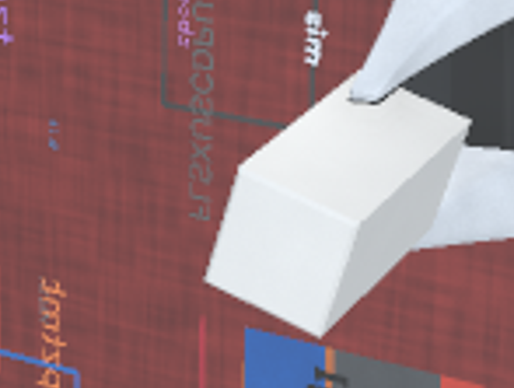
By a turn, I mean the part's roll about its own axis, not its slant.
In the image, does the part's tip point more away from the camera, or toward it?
toward
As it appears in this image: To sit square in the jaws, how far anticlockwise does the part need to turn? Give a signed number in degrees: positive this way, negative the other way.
20
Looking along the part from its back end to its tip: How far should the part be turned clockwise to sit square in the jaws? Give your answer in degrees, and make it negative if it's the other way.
20
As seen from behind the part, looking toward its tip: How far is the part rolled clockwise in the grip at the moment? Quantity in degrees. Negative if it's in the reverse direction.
-20
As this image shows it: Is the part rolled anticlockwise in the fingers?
no
